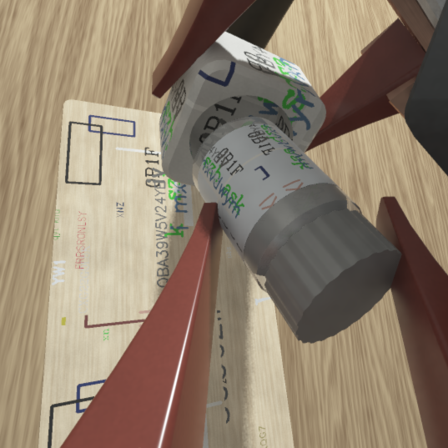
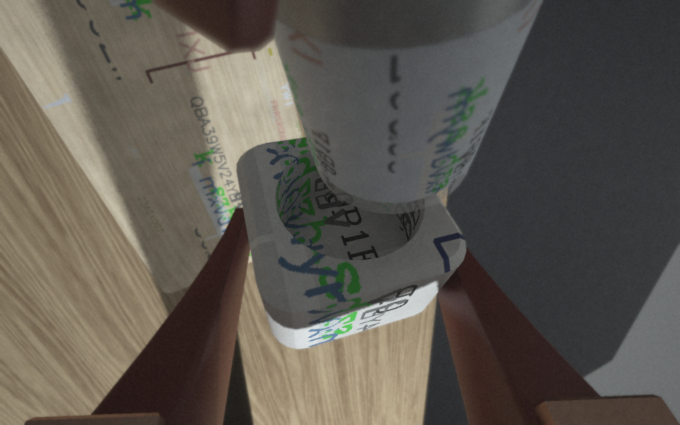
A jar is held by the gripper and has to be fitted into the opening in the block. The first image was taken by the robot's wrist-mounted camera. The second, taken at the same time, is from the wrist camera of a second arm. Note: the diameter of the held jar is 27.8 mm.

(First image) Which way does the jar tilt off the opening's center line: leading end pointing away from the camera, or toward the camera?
toward
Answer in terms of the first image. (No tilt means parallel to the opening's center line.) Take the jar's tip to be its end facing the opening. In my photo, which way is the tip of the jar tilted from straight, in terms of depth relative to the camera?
Toward the camera
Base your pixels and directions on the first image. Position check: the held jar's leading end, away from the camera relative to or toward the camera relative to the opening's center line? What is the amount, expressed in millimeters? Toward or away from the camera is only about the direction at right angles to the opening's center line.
toward, 5.3 mm
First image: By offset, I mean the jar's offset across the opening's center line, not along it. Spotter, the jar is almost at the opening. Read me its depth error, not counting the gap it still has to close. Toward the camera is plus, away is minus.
+5.3 mm
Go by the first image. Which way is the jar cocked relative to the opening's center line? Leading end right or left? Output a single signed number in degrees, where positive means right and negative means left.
-15
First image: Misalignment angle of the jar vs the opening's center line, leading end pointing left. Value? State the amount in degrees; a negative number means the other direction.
15
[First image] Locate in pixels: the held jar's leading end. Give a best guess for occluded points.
x=238, y=158
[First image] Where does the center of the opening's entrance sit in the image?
x=243, y=142
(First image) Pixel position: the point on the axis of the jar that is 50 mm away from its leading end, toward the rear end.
x=348, y=293
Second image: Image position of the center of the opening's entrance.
x=350, y=194
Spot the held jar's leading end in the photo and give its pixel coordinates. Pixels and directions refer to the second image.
x=390, y=150
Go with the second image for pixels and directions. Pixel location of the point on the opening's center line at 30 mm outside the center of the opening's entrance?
x=372, y=57
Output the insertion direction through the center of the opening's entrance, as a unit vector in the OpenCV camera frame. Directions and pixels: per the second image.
[-0.07, 0.60, 0.80]
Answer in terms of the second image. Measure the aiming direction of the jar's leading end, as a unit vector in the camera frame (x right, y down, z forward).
[0.13, 0.43, 0.89]
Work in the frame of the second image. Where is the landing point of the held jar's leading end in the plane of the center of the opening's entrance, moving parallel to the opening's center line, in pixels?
x=377, y=197
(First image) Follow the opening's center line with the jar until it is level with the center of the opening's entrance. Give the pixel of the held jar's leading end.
x=230, y=131
